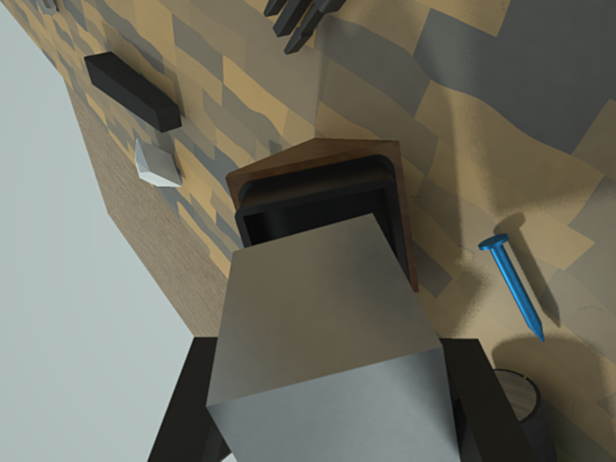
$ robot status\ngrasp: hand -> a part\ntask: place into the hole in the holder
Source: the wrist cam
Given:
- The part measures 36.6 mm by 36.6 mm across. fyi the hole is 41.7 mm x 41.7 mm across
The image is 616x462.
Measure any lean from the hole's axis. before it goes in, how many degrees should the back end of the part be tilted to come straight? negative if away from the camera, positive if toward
+2.0°
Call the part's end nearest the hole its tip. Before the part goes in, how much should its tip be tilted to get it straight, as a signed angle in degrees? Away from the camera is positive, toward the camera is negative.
+2.0°
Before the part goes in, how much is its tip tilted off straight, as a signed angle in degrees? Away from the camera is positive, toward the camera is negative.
-2.0°
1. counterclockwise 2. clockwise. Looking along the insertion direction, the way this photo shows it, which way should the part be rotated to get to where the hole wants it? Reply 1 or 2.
2
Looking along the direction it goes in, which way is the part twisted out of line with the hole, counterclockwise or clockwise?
It's twisted 2.4° counterclockwise out of line.
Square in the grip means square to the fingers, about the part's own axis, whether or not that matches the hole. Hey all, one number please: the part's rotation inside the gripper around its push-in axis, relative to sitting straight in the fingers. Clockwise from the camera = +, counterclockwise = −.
-14.3°
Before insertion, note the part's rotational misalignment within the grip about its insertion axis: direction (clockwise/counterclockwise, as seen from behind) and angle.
Counterclockwise, 14.3°
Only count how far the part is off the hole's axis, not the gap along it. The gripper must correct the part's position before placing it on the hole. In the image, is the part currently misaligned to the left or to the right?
To the left
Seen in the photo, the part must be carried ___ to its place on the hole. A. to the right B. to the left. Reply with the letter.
A
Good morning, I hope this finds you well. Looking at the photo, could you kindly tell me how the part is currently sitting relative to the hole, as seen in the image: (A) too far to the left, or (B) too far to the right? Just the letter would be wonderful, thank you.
A
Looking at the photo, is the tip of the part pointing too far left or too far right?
It's pointing too far left.
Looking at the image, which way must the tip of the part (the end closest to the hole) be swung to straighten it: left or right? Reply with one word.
right
